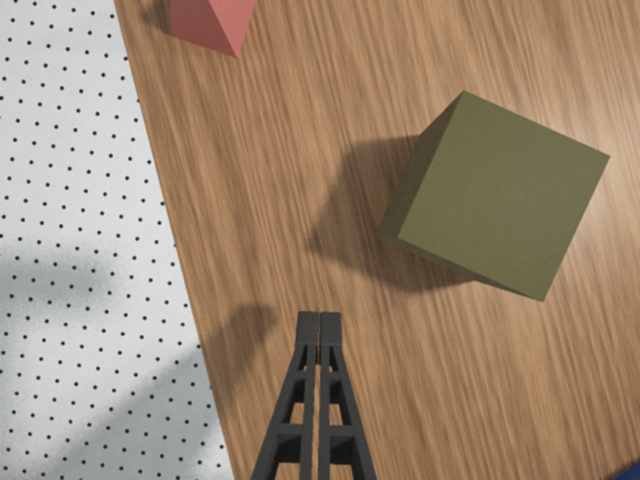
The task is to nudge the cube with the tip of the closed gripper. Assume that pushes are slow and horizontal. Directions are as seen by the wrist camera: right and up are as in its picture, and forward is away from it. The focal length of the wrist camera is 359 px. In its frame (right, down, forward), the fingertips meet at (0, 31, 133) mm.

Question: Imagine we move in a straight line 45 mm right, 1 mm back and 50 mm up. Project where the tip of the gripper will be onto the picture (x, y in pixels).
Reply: (440, 187)

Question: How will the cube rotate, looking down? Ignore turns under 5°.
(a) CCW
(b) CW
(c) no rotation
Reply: b
